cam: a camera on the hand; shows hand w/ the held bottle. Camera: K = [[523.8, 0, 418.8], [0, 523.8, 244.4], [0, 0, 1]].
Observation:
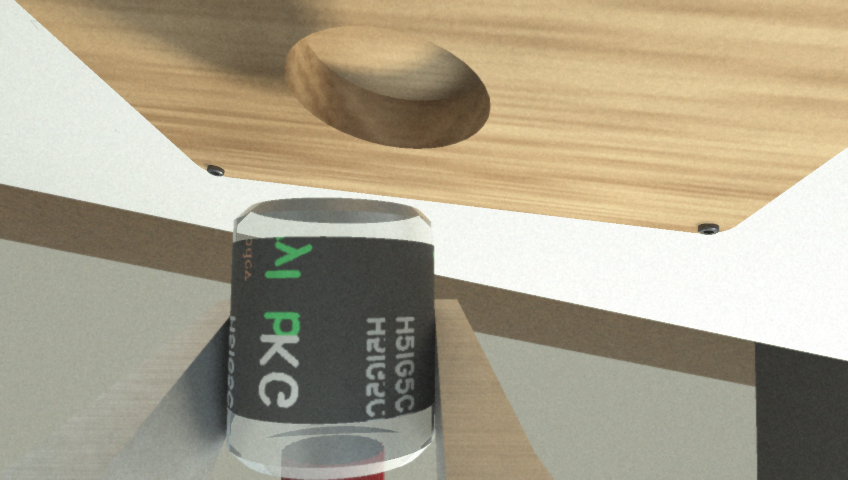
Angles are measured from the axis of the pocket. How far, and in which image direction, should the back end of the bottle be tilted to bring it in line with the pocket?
11° to the left
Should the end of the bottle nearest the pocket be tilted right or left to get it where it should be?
right
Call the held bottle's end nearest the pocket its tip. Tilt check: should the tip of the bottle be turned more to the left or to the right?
right
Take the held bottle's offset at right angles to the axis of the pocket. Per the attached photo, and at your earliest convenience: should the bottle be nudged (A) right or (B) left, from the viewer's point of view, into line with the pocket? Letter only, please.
A
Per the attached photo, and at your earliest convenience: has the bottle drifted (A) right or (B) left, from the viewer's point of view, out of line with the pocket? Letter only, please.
B
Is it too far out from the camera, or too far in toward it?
Too far out from the camera, 1.9 mm.
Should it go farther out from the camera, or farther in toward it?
Farther in toward the camera, 1.9 mm.
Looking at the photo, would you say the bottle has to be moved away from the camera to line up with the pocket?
No
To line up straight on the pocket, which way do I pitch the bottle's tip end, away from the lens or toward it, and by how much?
Away from the lens, 10°
